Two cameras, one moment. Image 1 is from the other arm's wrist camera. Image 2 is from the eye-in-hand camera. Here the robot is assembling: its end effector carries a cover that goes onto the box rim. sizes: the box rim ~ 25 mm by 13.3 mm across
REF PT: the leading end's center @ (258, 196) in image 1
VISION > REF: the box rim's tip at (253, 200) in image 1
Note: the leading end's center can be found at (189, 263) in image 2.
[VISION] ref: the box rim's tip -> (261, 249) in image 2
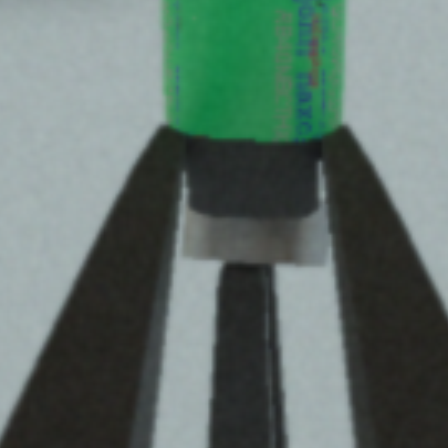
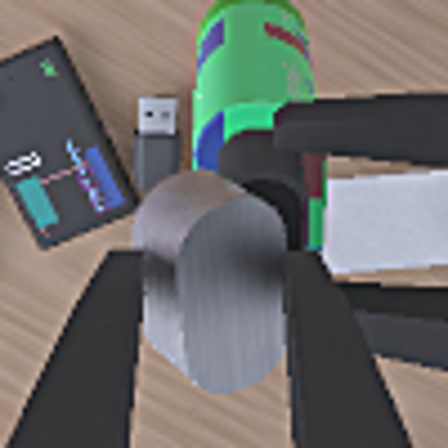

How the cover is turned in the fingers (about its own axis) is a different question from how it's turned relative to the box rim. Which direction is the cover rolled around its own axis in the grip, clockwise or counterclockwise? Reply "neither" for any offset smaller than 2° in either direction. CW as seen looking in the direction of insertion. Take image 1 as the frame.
counterclockwise

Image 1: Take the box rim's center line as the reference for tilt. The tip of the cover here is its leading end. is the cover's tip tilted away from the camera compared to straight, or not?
yes

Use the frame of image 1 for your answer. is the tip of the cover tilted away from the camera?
yes

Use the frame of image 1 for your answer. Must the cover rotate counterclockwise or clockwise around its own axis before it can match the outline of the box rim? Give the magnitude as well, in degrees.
6° clockwise

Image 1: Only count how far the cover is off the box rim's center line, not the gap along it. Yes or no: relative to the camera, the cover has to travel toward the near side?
Yes

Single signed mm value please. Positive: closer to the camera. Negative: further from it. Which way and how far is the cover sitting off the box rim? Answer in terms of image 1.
-10.3
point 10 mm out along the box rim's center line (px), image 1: (253, 247)
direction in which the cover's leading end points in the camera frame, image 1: [0.06, -0.97, 0.23]
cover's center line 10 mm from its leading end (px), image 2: (225, 290)
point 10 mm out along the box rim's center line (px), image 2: (263, 280)
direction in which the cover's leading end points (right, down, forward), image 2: [-0.51, -0.31, 0.80]
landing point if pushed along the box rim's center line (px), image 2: (190, 249)
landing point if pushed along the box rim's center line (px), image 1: (258, 176)

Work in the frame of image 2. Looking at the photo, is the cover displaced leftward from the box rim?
Yes

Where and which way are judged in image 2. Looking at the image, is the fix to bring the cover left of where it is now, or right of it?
The fix is to bring it right.
